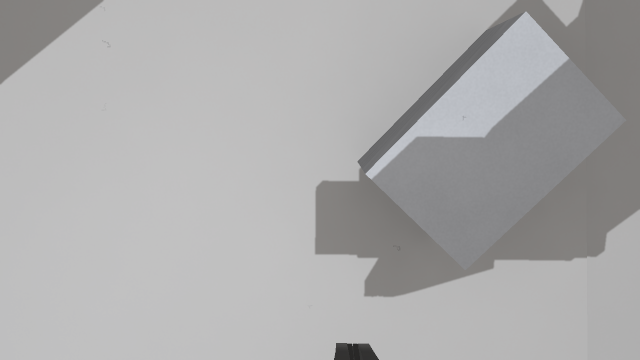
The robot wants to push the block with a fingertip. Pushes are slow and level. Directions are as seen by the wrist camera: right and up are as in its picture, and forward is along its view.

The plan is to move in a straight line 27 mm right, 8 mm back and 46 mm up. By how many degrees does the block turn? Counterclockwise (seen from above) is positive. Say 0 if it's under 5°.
0

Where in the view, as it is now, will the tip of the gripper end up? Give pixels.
(448, 202)

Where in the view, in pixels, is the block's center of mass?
(476, 143)
